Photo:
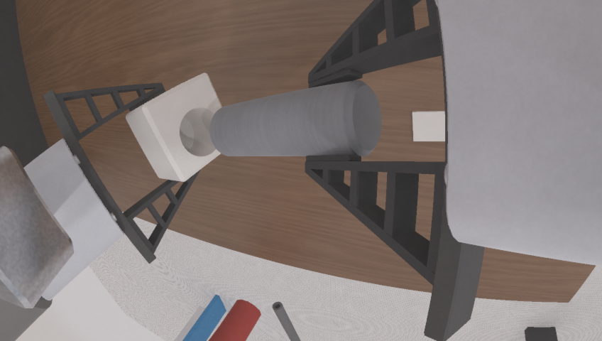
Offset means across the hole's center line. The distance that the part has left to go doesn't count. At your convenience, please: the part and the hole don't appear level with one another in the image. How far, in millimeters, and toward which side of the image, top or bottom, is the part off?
Toward the bottom, 1.5 mm
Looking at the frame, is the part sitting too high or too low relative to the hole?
Too low
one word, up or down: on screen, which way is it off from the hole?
down
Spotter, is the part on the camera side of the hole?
No
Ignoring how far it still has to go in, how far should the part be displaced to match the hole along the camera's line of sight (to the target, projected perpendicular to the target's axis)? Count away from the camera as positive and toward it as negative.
-6.7 mm
